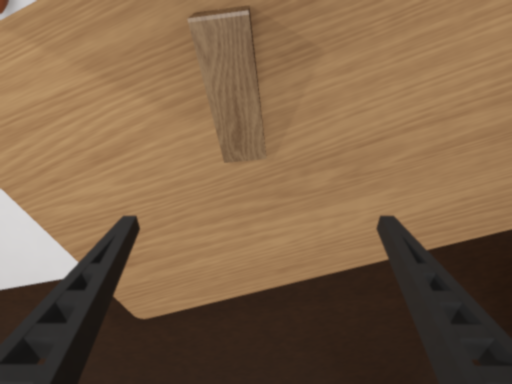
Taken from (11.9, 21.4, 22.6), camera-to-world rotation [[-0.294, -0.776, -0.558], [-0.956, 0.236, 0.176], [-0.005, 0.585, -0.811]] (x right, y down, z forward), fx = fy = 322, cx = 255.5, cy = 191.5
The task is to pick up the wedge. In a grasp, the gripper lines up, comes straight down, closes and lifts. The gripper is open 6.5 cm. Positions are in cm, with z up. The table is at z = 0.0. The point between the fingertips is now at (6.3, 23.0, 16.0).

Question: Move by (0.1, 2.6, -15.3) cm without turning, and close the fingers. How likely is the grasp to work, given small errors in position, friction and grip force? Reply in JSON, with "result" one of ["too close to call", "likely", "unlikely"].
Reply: {"result": "likely"}

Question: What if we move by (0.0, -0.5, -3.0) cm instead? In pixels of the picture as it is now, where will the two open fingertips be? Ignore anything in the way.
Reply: (178, 160) and (366, 160)

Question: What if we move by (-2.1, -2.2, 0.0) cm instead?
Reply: (239, 256) and (459, 256)
